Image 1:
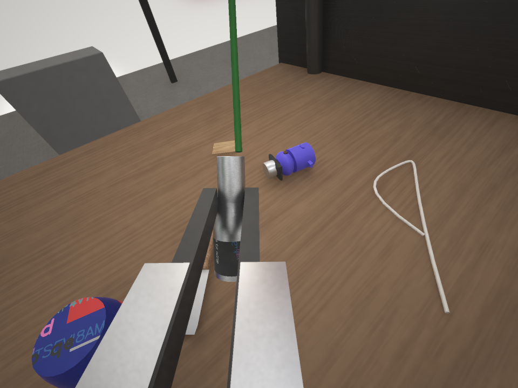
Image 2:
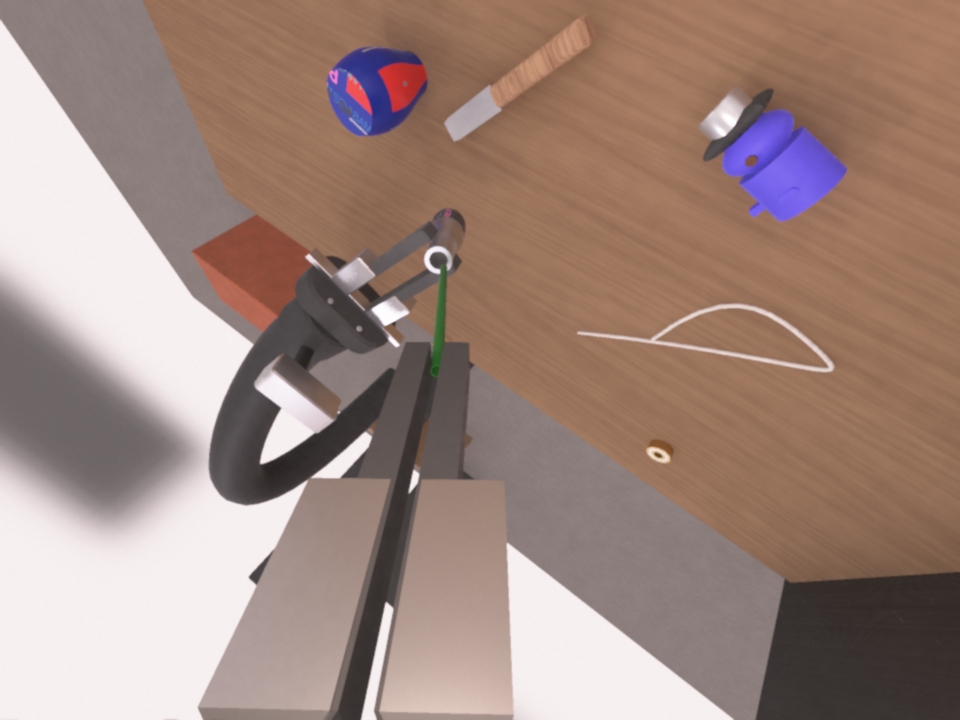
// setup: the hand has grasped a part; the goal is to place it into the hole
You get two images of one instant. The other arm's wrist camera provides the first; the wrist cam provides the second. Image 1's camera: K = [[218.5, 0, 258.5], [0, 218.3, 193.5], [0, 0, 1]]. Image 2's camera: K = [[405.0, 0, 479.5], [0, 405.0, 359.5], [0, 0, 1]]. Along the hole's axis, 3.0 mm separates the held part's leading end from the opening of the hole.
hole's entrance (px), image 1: (230, 156)
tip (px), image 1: (238, 151)
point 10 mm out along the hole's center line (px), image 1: (230, 141)
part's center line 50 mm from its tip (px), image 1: (235, 78)
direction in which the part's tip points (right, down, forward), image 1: [0.04, 1.00, 0.03]
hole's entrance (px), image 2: (438, 260)
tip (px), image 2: (443, 268)
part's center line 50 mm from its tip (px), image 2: (442, 291)
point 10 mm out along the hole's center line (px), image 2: (436, 265)
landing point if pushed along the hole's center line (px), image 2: (444, 266)
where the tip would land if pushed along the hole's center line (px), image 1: (238, 156)
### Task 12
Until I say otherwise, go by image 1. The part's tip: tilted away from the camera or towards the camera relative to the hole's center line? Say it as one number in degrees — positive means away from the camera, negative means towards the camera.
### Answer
-7
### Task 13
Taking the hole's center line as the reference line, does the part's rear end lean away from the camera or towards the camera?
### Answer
away
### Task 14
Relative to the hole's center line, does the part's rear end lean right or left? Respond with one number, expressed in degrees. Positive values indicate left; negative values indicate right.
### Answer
1
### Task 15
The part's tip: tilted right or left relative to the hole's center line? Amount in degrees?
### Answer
right, 1°
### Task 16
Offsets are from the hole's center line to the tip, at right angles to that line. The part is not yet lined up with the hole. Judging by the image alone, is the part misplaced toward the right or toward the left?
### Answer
Toward the right
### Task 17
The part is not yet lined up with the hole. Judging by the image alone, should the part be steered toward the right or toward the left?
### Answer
Toward the left
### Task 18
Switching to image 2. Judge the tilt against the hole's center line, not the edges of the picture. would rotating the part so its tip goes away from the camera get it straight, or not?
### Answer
no
